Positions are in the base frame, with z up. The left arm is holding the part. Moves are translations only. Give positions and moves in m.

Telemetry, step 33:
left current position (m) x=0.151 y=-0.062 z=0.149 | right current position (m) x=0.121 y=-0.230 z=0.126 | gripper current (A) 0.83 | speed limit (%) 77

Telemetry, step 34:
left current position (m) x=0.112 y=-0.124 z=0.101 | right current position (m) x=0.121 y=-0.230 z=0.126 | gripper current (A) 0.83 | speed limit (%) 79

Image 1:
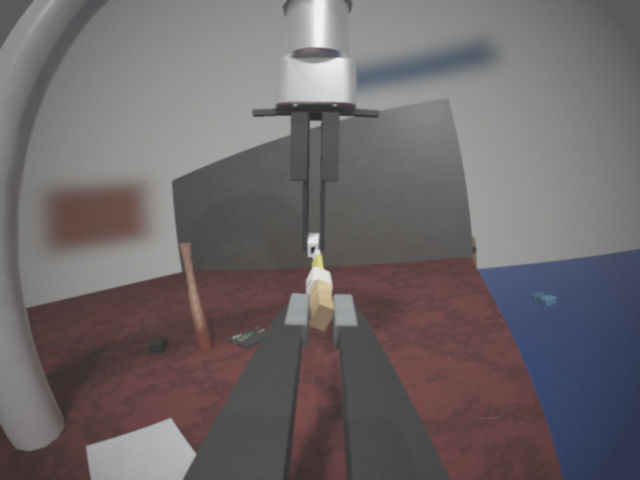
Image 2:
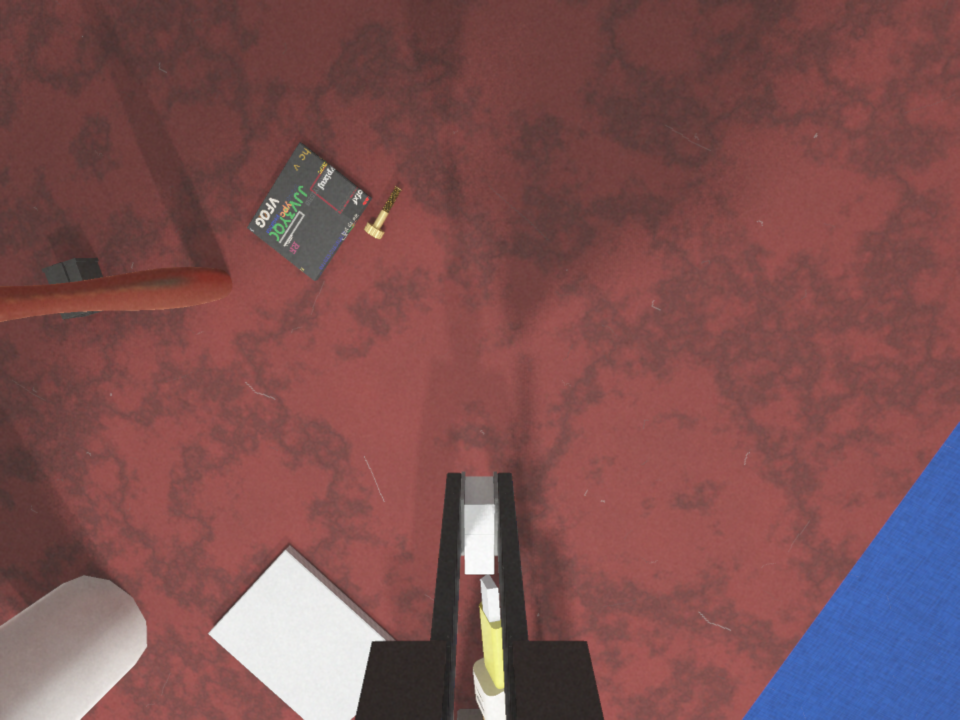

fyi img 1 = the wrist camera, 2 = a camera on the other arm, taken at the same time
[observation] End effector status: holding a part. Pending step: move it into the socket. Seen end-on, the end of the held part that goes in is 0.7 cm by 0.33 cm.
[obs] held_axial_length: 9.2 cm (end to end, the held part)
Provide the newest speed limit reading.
79%
